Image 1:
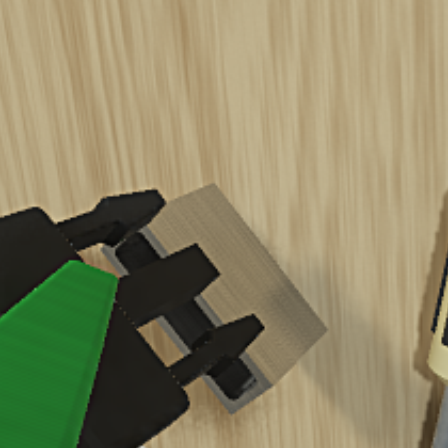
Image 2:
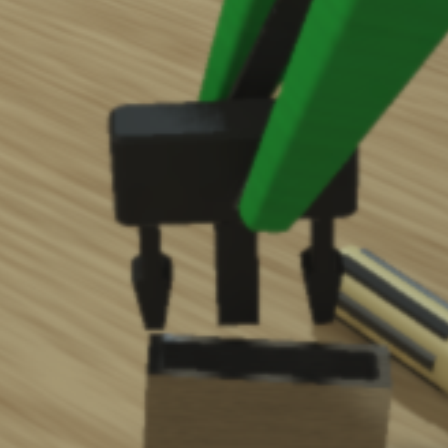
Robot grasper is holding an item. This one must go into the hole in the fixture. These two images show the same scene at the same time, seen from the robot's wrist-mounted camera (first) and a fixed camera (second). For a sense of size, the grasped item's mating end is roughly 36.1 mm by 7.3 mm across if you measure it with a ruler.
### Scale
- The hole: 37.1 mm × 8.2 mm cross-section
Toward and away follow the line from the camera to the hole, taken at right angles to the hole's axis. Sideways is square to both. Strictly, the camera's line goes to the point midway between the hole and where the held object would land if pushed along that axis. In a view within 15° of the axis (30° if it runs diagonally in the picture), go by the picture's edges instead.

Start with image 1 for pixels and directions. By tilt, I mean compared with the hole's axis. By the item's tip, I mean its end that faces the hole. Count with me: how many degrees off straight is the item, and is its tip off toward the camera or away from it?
8 degrees, toward the camera.
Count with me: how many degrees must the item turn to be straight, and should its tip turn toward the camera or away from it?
8 degrees, away from the camera.
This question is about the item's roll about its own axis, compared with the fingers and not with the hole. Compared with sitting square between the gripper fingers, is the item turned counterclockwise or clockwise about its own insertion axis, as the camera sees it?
Clockwise
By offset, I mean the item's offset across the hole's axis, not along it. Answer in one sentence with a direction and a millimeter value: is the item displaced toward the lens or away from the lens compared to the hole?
It is displaced 10.1 mm toward the lens.
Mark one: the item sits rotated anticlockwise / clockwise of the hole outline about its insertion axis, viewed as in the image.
anticlockwise
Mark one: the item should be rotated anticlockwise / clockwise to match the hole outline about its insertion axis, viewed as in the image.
clockwise
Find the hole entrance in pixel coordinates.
[185, 317]
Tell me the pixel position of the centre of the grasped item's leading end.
[199, 268]
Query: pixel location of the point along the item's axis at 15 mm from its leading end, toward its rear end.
[143, 296]
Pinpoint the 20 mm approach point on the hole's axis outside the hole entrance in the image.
[124, 358]
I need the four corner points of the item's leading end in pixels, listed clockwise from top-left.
[155, 187], [265, 328], [243, 347], [135, 210]
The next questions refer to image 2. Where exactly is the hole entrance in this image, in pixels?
[268, 360]
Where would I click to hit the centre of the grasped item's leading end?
[237, 313]
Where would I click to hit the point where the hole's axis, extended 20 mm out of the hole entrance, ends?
[275, 261]
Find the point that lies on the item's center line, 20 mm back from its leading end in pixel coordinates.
[235, 225]
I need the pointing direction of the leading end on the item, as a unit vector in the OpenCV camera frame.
[0.08, 0.79, 0.61]
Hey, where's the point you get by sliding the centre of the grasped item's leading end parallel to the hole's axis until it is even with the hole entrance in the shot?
[237, 321]
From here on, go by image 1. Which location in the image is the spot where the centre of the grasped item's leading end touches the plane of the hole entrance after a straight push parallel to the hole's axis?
[204, 265]
